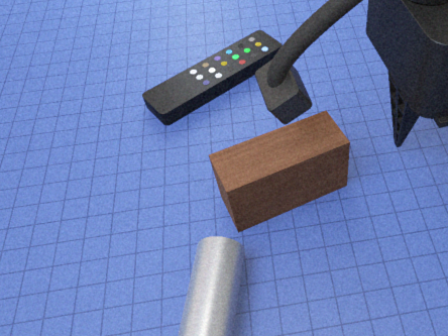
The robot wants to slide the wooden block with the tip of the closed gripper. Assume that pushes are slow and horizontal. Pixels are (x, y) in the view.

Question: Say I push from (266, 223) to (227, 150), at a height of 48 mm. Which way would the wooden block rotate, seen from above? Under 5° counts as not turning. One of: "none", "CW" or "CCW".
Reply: CW

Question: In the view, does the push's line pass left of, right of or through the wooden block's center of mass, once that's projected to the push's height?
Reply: Left of it

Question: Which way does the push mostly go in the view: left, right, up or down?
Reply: up
